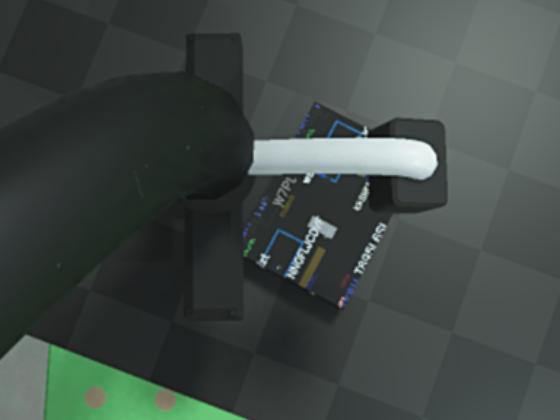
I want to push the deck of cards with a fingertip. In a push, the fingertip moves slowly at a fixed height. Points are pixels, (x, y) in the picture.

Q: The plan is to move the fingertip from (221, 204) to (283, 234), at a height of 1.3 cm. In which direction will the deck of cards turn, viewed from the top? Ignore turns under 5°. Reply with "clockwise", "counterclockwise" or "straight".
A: counterclockwise
